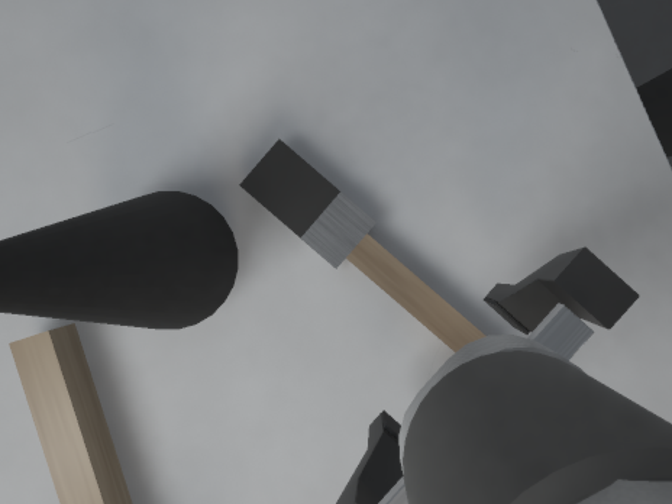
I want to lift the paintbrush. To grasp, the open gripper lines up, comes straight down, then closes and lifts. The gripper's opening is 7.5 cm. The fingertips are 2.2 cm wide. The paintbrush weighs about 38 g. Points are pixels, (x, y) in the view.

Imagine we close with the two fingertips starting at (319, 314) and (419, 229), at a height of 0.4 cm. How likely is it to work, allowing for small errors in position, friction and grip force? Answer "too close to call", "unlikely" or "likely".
likely
